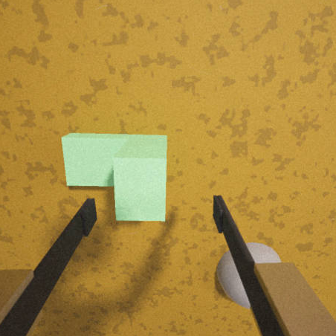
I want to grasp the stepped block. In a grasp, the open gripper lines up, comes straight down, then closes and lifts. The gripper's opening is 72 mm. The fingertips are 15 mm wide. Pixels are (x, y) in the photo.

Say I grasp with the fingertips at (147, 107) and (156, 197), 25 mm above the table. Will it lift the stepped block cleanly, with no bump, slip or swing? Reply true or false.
true
